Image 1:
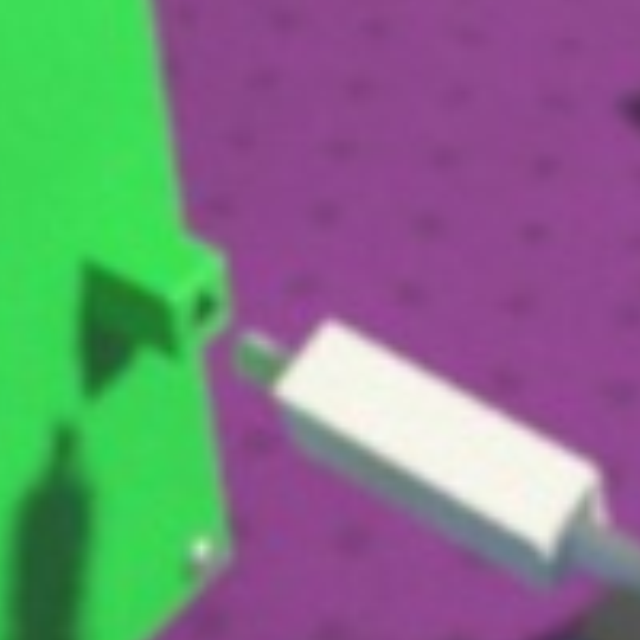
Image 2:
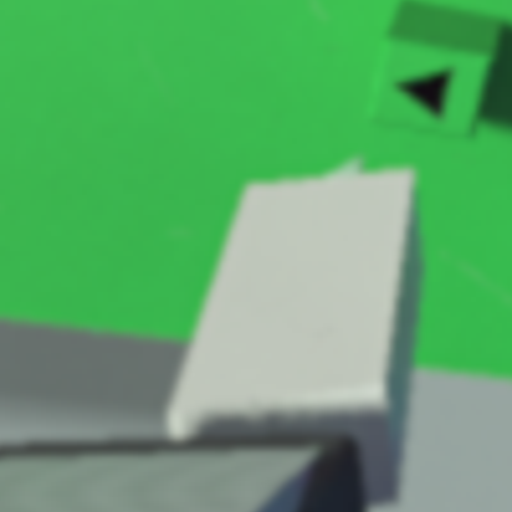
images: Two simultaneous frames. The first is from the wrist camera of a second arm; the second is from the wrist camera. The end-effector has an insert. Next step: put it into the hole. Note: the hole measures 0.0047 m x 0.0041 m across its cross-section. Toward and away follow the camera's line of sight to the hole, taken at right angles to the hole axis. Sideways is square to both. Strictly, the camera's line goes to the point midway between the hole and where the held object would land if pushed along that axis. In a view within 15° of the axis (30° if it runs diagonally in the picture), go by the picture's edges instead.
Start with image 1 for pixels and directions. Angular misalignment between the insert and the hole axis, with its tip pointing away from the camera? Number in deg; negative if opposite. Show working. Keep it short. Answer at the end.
If it were straight, the insert would be seen about 60° from end-on
It's seen about 62° from end-on
Its rear end leans 62 - 60 = 2° away from the camera, so its tip points towards the camera
=> -2
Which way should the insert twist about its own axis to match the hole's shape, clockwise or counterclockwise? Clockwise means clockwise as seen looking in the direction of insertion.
Clockwise
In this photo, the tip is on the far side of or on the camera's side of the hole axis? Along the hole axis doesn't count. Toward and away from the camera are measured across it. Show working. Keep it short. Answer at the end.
Image 1: tip at (244, 346), hole at (202, 310)
Image 2: tip at (349, 179), hole at (429, 91)
Let g be the gap along the axis, d the offset away from image 1's camera, and s the offset downward in image 1
s ≈ 1.4 mm
In image 1 it looks 5.1 mm out along the axis: 0.85 g + 0.52 d = 5.1
In image 2 it looks 8.5 mm out along the axis: 0.37 g - 0.61 d + 0.7 s = 8.5
Solving: g = 9.9 mm, d = -6.3 mm
=> Camera's side
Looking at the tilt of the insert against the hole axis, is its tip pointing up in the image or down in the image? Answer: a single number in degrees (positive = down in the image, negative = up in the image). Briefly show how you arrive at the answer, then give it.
Tip at (244, 346)
30 mm back along its center line: (496, 490)
If it were straight, that would be at (500, 473)
The difference has a component of 16.7 px down in the image
At about 10.84 px/mm, that's 16.7 / 10.84 = 1.5 mm
Its rear end leans asin(1.5 / 30) = 3° that way, so its tip points up in the image
=> -3
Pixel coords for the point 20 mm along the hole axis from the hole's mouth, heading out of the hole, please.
(361, 388)
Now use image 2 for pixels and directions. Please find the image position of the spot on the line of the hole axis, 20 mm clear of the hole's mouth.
(400, 185)
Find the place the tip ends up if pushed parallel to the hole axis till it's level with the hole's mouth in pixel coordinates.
(366, 133)
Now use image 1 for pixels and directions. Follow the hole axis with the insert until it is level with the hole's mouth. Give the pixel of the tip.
(166, 307)
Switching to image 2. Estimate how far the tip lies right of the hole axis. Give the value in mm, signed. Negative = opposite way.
-3.7
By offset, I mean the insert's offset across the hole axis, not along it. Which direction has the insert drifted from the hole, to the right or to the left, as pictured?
It has drifted to the left.
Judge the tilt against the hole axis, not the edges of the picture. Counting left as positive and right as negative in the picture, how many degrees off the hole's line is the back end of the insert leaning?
-3°
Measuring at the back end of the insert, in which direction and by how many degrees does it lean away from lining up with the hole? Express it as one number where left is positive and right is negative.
-3°
